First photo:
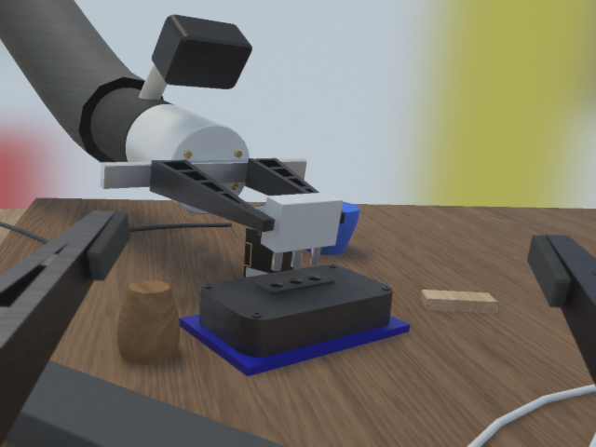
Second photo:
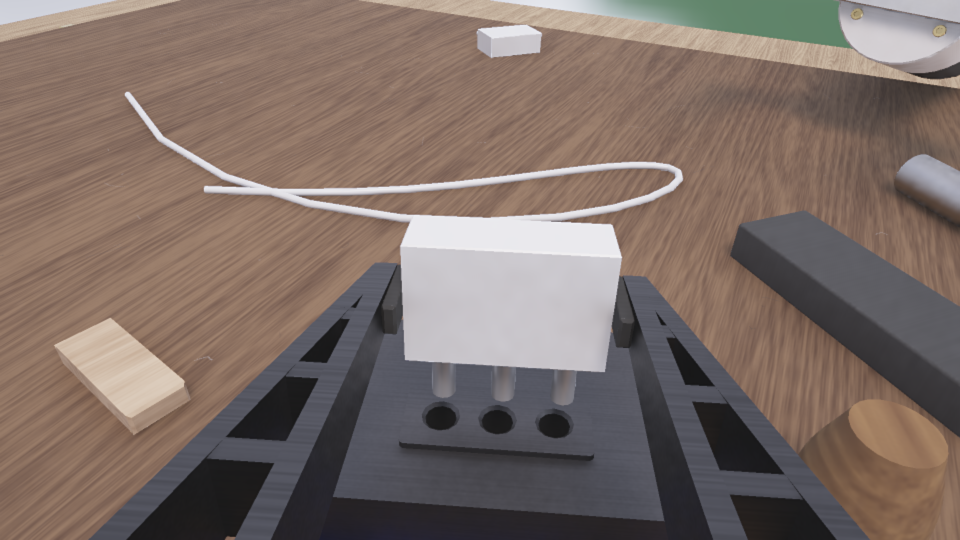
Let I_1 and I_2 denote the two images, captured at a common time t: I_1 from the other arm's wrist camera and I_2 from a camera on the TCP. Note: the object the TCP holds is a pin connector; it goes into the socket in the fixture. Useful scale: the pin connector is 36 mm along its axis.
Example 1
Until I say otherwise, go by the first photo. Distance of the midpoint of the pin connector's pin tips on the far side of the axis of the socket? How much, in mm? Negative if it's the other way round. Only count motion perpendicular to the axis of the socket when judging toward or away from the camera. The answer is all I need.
0

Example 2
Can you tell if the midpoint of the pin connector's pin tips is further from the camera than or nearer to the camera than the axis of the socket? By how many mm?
0 mm

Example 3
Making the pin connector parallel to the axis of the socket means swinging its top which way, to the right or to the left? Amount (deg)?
4° left

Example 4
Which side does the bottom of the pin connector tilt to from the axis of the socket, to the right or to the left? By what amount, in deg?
4° left

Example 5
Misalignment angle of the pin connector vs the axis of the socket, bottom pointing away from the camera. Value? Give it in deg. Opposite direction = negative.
+5

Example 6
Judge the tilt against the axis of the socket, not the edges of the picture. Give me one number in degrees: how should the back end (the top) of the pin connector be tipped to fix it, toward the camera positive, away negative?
-5°

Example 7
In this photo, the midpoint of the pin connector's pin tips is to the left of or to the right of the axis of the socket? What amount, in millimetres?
1 mm left

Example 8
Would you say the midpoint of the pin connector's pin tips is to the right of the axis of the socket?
No
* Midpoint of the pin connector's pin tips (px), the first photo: (295,266)
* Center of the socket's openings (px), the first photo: (295,281)
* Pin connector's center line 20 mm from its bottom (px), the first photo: (301,228)
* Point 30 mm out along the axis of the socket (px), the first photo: (300,223)
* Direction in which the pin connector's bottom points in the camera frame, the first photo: [-0.14, 0.94, 0.31]
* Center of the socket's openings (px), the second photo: (497,419)
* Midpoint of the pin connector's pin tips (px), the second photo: (502,393)
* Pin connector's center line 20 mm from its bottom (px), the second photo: (507,310)
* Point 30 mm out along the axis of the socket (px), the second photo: (503,308)
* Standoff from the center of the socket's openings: 8 mm
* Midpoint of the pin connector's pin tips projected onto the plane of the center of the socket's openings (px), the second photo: (501,420)
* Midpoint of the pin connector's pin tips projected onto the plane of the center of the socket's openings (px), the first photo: (294,281)

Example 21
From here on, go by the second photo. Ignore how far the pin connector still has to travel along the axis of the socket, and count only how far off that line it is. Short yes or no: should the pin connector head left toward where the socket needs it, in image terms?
Yes
